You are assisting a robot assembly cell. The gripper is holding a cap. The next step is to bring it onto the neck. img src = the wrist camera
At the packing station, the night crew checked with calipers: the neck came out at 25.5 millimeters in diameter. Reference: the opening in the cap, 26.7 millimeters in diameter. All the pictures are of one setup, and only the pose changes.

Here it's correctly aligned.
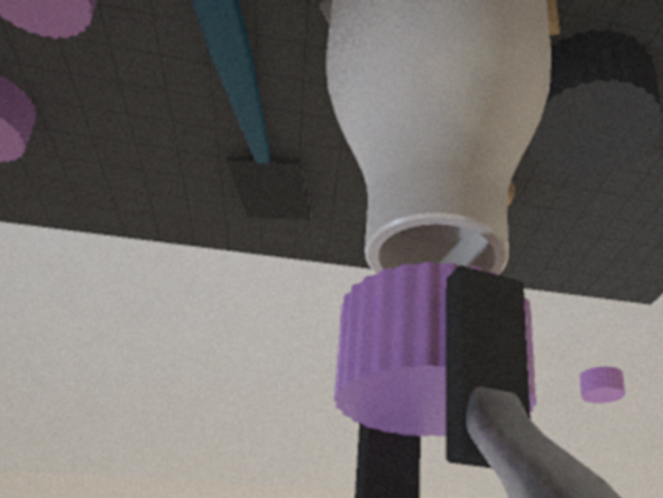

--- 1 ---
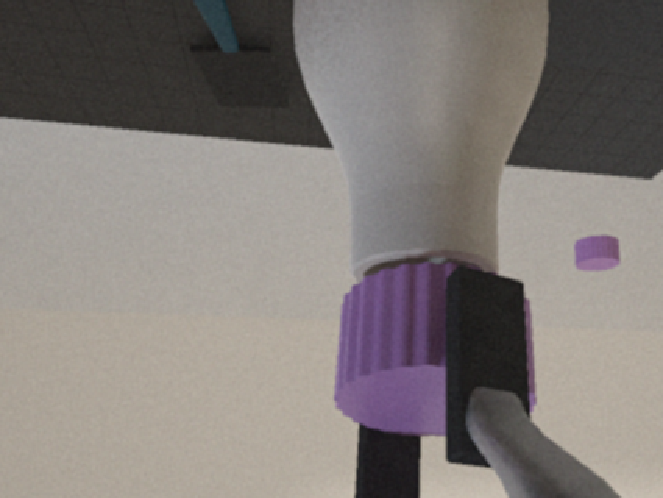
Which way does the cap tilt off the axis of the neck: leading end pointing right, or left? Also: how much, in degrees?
Right, 1°
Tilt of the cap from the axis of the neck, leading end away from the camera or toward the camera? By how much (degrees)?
Away, 15°
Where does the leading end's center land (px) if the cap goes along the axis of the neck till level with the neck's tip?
x=435, y=277
